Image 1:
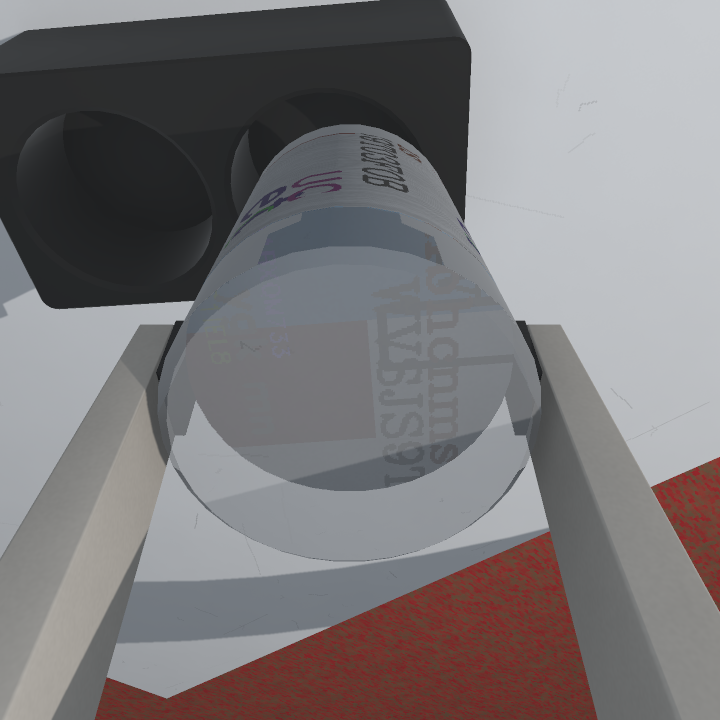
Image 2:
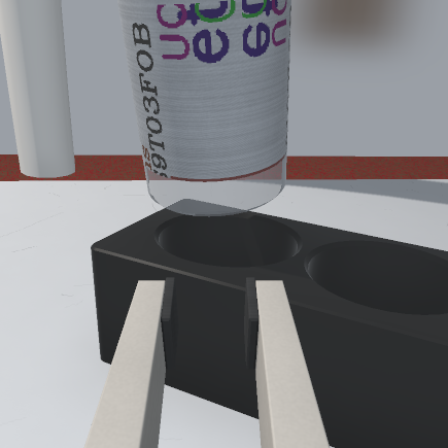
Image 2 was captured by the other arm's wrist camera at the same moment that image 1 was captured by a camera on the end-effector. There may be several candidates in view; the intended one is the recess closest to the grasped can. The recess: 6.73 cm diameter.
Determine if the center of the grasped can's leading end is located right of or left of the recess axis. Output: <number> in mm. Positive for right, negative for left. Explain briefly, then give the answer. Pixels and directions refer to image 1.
Leading end at (350, 228), recess at (327, 195)
Gap along the axis ≈ 22.7 mm
Pushed straight in, it lands at (351, 197)
Its miss has a component of 23.8 px right
Scale that way ≈ 2.88 px/mm
Offset = 23.8 / 2.88 = 8.3 mm
Answer: 8.3

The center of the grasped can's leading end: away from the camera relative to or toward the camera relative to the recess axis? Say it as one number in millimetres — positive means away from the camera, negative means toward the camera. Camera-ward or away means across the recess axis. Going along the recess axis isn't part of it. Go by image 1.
0.1

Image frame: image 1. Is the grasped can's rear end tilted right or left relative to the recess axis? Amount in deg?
0°

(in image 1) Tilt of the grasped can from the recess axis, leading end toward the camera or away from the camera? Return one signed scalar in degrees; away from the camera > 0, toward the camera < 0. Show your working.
If it were straight, the grasped can would be seen about 29° from end-on
It's seen about 18° from end-on
Its rear end leans 29 - 18 = 11° toward the camera, so its leading end points away from the camera
Answer: 11
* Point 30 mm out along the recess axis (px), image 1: (323, 238)
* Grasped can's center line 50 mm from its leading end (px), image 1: (350, 291)
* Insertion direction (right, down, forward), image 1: [0.00, -0.65, 0.76]
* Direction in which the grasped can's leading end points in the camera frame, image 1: [-0.01, -0.50, 0.87]
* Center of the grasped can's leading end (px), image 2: (216, 185)
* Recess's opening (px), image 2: (228, 235)
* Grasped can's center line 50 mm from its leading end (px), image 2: (209, 69)
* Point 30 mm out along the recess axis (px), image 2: (232, 173)
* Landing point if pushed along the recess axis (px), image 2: (214, 231)
